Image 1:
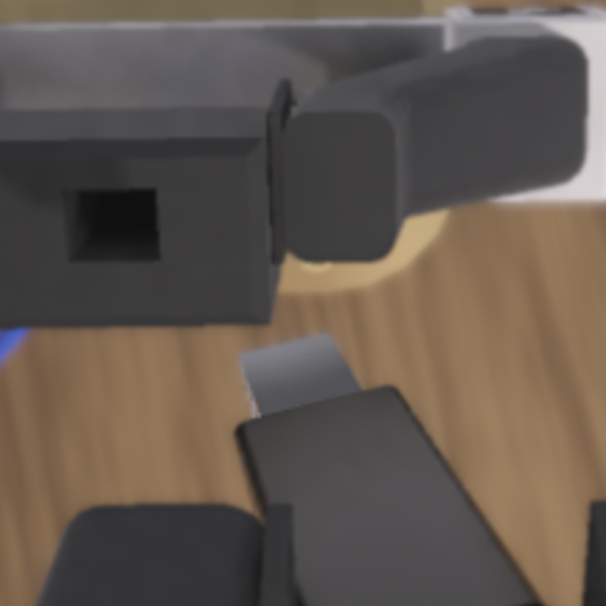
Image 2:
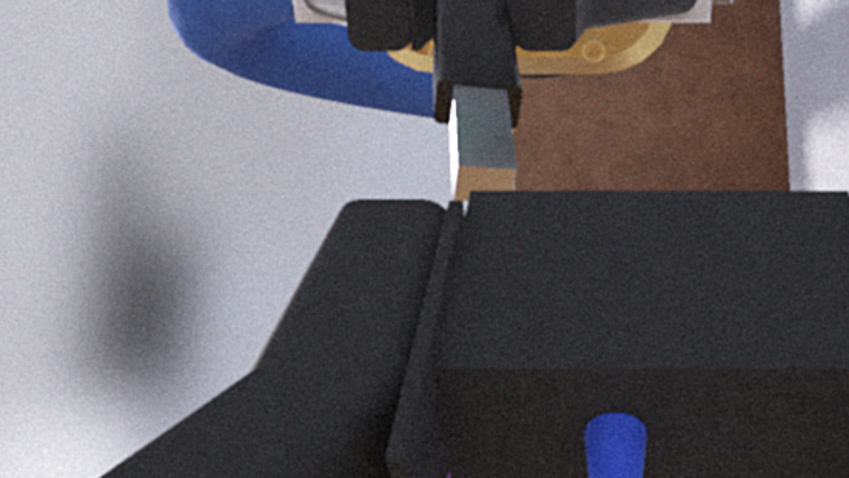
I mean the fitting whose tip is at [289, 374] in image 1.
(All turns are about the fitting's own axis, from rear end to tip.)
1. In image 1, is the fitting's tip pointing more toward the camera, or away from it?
away

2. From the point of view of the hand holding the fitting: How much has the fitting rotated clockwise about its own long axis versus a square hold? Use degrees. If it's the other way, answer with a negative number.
-11

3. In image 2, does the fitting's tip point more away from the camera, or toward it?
toward

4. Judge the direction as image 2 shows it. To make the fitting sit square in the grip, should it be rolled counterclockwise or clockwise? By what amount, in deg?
11° counterclockwise

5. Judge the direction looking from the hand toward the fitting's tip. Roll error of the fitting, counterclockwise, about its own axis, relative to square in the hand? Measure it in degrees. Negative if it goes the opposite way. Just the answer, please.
11
